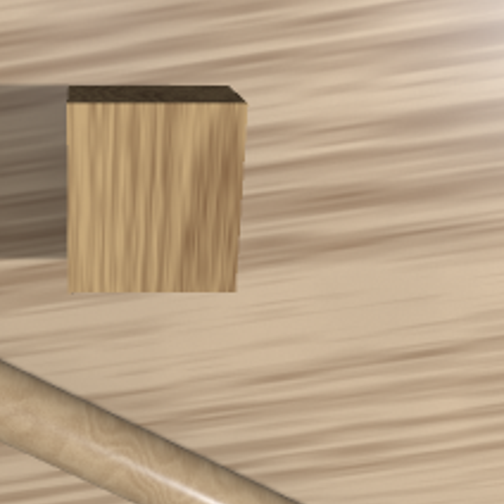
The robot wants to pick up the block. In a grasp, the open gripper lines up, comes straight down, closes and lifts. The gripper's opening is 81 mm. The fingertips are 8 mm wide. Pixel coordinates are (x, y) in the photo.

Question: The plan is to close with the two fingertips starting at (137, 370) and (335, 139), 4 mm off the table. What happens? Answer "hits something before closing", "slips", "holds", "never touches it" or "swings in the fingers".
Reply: slips
